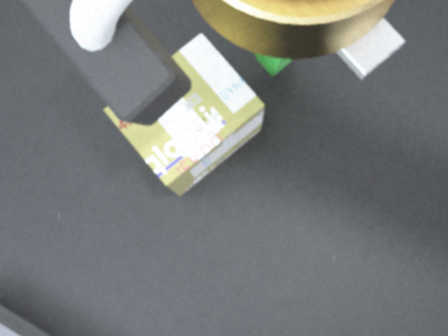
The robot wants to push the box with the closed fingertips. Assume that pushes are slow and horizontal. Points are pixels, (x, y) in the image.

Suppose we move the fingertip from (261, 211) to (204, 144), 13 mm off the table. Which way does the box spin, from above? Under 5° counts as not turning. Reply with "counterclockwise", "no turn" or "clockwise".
no turn
